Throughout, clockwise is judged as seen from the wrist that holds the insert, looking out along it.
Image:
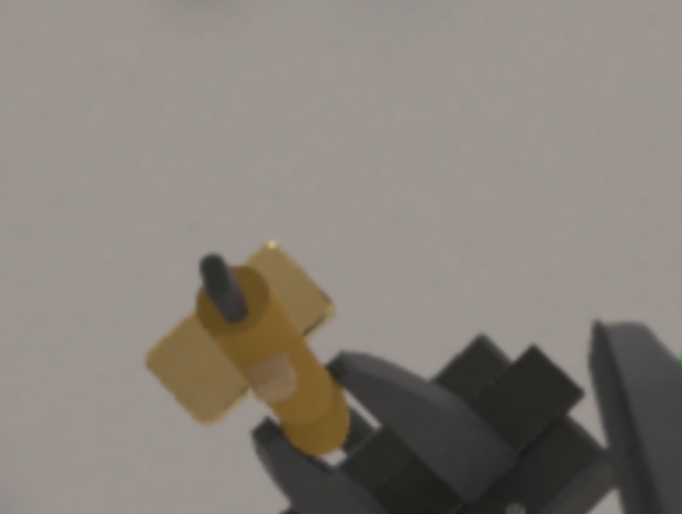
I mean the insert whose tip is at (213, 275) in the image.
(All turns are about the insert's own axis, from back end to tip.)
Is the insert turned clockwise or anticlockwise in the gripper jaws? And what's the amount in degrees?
anticlockwise, 20°
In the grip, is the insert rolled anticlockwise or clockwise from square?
anticlockwise
